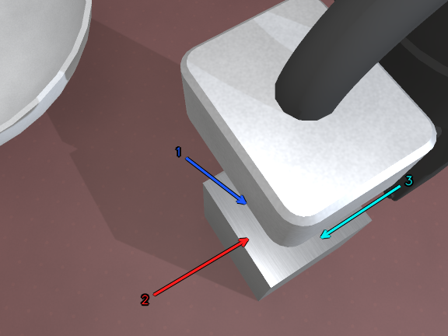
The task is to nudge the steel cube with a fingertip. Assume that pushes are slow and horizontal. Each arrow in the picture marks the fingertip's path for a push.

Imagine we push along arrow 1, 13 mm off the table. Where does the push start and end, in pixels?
From [186, 158] to [244, 202]

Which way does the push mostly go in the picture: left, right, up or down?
right

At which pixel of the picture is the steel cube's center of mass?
[277, 218]

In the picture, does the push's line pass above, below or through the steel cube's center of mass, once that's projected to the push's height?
Through it

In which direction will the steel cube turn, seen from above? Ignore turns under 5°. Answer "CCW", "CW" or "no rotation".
no rotation
